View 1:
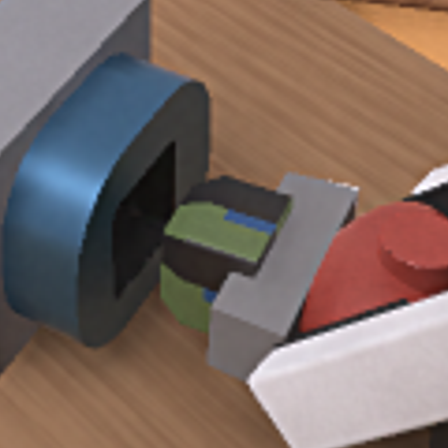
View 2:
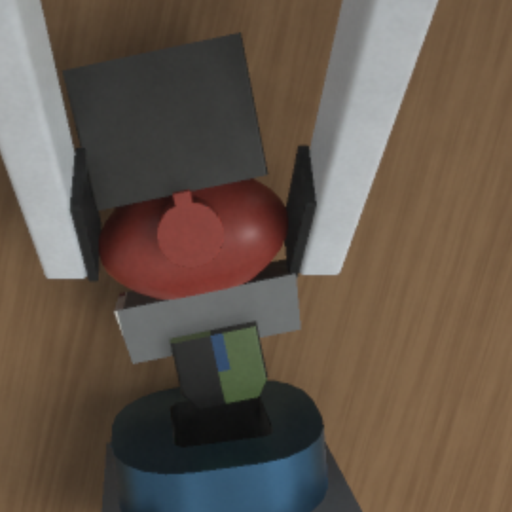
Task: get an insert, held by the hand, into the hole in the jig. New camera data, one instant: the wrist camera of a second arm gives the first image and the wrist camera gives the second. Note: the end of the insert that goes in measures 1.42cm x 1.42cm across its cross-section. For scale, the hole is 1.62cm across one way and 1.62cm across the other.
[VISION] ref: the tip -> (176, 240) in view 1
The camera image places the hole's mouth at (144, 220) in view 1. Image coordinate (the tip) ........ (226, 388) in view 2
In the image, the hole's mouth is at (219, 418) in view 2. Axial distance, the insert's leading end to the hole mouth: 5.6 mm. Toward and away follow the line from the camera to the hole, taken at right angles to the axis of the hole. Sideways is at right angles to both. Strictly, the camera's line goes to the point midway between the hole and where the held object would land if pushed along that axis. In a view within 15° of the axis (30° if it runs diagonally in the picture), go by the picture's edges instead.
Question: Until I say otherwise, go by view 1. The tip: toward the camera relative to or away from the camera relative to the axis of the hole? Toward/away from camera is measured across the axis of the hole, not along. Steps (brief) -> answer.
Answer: View 1: tip at (176, 240), hole at (144, 220)
View 2: tip at (226, 388), hole at (219, 418)
Let g be the gap along the axis, d the offset away from view 1's camera, and s the offset downward in view 1
s ≈ 0.7 mm
In view 1 it looks 4.7 mm out along the axis: 0.94 g + 0.35 d = 4.7
In view 2 it looks 1.8 mm across the axis (right is positive): -0.72 d + 0.69 s = 1.8
Solving: g = 5.7 mm, d = -1.8 mm
So: Toward

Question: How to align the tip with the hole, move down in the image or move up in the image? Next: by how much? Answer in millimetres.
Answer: 0.7 mm up

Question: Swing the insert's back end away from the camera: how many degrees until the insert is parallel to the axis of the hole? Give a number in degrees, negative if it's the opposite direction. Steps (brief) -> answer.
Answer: Tip at (176, 240)
20 mm back along its center line: (328, 290)
If it were straight, that would be at (321, 302)
The difference has a component of 3.3 px away from the camera
At about 2.11 px/mm, that's 3.3 / 2.11 = 1.6 mm
Its back end leans asin(1.6 / 20) = 5° that way, so its tip points toward the camera
So: -5

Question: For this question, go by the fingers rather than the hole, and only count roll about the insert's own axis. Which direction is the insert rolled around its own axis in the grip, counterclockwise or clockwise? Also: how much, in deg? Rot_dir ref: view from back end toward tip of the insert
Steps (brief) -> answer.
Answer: Across its tip, its midline runs from (175, 272) to (178, 207)
Square in the fingers, that would run from (175, 272) to (178, 207)
So it's rolled about 0°
So: 0 degrees

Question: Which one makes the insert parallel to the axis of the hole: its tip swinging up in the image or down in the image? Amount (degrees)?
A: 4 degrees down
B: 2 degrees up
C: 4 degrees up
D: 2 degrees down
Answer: C
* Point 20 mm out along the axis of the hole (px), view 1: (285, 280)
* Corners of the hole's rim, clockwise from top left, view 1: (175, 137), (173, 227), (114, 304), (113, 212)
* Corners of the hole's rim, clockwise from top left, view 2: (170, 403), (257, 392), (274, 434), (175, 447)
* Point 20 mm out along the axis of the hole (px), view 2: (208, 308)
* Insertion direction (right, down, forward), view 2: [0.10, 0.98, 0.20]
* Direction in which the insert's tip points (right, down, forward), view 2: [0.20, 0.96, 0.20]
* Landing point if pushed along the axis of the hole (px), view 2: (229, 419)
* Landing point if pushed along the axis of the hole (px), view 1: (138, 223)
